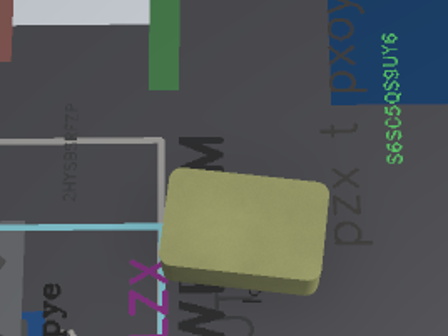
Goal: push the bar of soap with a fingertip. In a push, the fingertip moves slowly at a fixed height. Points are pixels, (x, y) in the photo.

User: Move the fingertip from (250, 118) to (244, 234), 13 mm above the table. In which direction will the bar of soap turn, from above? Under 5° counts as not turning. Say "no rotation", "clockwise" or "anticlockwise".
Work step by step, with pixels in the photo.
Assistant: In the photo, it goes mostly down.
The center of mass is at (244, 232).
The push's line passes through the center of mass.
Pushing down, through the center of mass, slides it with almost no turn.
Answer: no rotation
